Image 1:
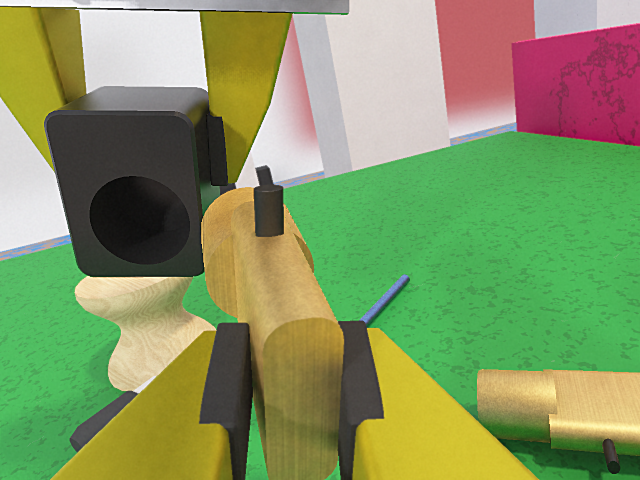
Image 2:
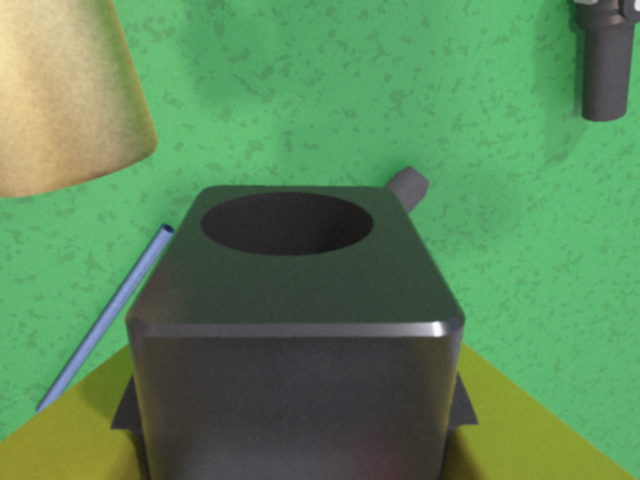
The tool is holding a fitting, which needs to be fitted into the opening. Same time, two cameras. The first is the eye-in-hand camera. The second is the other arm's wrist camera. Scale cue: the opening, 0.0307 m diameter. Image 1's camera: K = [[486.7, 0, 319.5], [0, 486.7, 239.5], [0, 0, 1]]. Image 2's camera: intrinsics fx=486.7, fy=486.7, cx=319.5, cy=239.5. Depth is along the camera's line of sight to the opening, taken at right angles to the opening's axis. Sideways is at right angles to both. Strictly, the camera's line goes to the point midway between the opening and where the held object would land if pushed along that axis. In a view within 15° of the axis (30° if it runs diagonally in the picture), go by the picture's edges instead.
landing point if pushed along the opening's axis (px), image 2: [88, 222]
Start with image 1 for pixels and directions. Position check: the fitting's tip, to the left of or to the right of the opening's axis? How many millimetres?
right, 30 mm
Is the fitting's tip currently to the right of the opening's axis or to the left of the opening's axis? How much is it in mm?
right, 30 mm
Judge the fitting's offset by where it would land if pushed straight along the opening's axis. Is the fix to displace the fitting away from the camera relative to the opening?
Yes
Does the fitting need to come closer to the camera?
No.
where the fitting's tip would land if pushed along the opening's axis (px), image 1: [249, 214]
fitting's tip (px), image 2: [78, 167]
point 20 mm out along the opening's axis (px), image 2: [287, 104]
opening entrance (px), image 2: [288, 218]
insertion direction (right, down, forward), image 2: [-0.02, 0.91, 0.41]
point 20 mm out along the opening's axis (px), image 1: [120, 253]
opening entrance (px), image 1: [140, 222]
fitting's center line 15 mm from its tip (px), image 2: [39, 72]
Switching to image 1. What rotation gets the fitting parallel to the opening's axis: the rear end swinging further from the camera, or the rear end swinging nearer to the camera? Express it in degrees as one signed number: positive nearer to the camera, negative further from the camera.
-6
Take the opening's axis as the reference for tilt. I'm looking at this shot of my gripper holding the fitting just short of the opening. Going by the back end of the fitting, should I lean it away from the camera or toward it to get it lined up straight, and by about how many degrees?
Away from the camera, 6°
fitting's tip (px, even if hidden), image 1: [246, 228]
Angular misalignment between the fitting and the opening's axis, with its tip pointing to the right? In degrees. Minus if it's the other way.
-10
